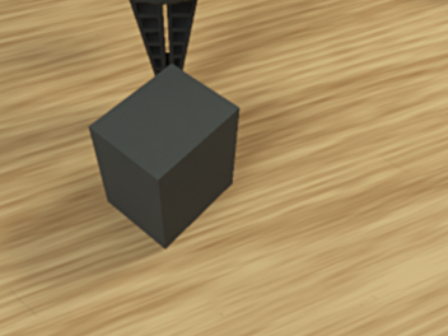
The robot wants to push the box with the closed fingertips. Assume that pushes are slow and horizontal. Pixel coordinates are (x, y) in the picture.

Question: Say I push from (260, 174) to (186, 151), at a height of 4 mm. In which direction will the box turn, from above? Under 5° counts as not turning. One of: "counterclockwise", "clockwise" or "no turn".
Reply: counterclockwise
